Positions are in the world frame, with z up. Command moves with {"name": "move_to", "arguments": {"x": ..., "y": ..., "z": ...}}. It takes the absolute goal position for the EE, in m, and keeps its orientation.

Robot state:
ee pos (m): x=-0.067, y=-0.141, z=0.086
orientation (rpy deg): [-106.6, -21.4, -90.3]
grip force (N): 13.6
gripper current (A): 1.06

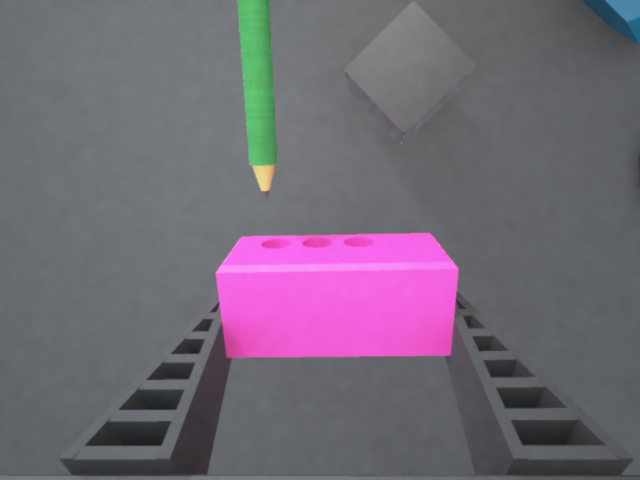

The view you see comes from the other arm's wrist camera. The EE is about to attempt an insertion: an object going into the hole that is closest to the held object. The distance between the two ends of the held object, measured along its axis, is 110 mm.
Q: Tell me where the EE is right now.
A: x=-0.067, y=-0.141, z=0.086
